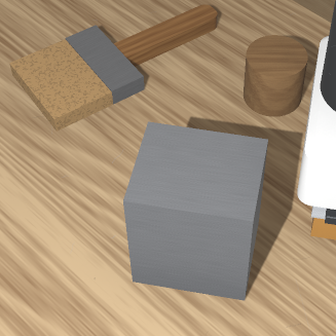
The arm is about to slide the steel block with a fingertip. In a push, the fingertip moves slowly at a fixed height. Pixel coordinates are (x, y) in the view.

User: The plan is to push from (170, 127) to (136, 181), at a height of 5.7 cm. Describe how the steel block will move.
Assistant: It slides, and turns counterclockwise by about 40° (seen from above).
